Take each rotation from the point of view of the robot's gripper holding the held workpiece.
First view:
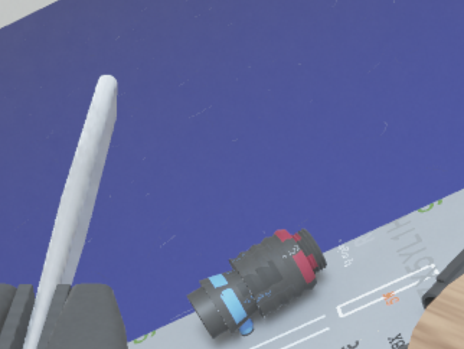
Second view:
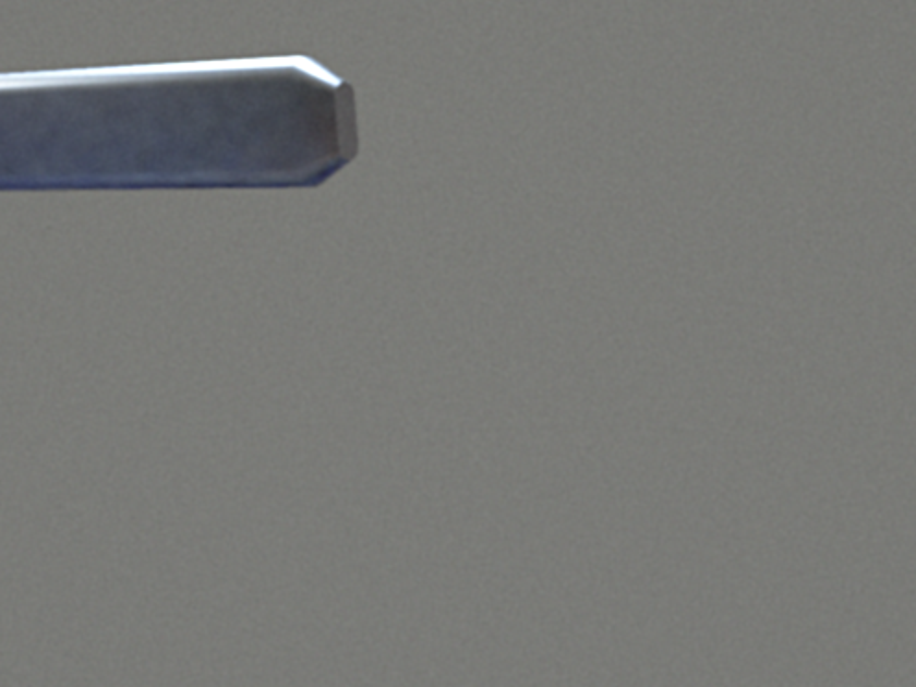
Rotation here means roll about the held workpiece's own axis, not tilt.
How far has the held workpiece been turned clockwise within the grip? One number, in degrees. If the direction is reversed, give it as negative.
7

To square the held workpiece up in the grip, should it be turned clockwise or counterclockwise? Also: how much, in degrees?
Counterclockwise, 7°
